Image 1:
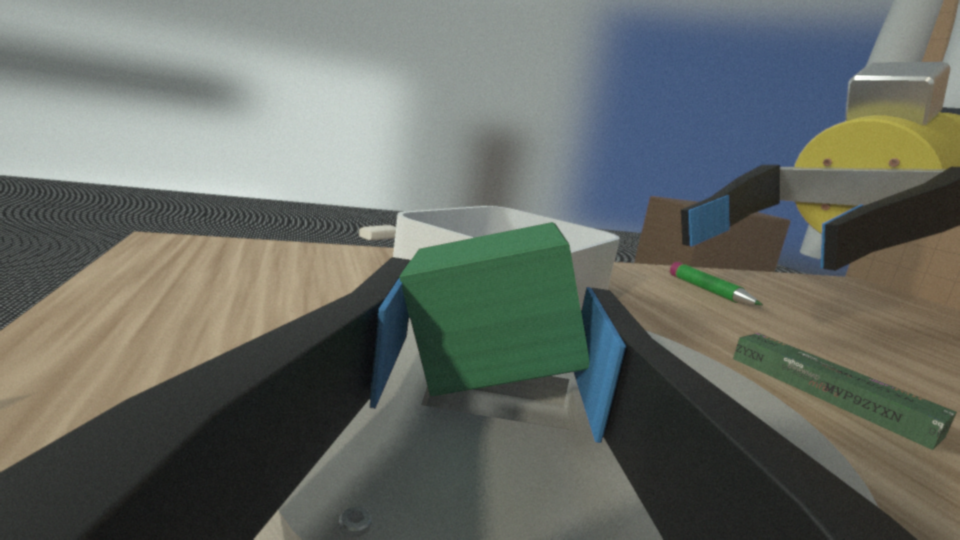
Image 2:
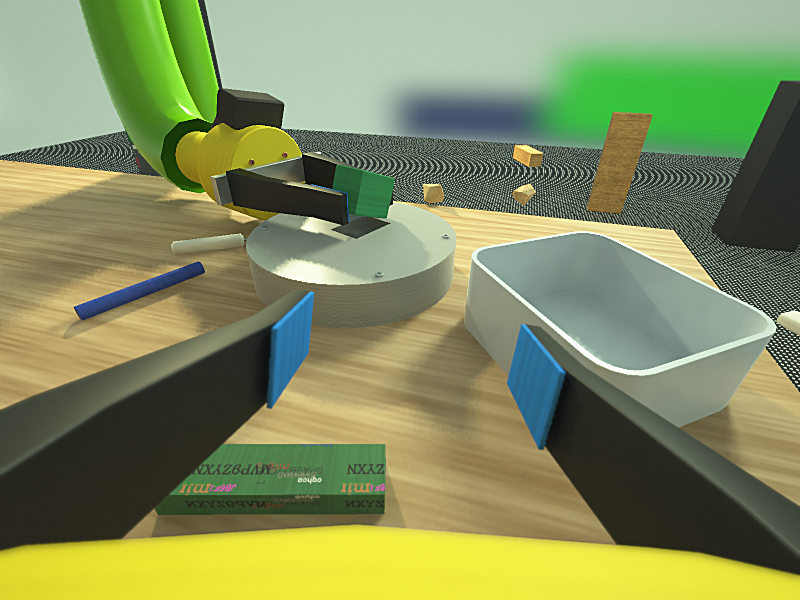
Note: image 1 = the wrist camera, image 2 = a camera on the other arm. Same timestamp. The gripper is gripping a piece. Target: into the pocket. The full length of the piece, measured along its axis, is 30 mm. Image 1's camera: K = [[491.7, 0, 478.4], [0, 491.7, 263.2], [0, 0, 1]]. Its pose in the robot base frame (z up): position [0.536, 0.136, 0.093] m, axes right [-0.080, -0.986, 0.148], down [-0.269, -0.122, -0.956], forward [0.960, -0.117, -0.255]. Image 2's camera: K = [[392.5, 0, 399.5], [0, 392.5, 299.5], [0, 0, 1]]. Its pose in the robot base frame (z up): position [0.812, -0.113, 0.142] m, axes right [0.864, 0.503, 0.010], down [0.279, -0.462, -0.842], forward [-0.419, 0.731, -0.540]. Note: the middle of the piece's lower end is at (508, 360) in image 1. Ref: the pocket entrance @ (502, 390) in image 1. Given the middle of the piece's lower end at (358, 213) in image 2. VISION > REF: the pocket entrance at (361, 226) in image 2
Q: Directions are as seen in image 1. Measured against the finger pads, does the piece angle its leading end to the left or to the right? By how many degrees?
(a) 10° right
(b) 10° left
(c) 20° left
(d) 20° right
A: d

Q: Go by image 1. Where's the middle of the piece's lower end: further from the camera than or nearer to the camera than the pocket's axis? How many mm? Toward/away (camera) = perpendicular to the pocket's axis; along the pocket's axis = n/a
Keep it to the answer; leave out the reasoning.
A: Nearer, 1.9 mm

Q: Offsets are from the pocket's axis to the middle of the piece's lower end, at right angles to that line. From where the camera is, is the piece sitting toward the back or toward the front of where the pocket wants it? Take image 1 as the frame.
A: front

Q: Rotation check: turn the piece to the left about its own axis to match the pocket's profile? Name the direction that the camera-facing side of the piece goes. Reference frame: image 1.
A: Yes

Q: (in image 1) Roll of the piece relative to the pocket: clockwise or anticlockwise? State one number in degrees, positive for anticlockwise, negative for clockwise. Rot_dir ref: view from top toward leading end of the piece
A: 2

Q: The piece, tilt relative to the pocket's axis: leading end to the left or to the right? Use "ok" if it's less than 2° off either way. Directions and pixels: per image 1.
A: Right

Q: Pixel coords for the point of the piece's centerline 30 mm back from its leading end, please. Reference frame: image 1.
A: (484, 245)

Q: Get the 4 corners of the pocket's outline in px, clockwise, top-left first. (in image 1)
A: (436, 357), (569, 378), (582, 432), (420, 405)

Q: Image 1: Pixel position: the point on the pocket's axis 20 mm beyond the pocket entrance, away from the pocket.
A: (515, 319)

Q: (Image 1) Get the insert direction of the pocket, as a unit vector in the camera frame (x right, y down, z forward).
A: [-0.15, 0.96, 0.26]

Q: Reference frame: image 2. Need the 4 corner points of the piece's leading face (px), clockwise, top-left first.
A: (330, 208), (362, 211), (385, 218), (354, 215)

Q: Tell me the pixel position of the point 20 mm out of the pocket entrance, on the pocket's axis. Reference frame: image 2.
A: (360, 200)

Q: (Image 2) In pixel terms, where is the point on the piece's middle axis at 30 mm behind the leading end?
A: (366, 171)

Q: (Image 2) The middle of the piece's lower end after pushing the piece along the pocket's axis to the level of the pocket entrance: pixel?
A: (359, 225)

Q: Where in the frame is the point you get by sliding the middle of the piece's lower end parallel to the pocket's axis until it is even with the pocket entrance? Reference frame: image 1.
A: (502, 394)
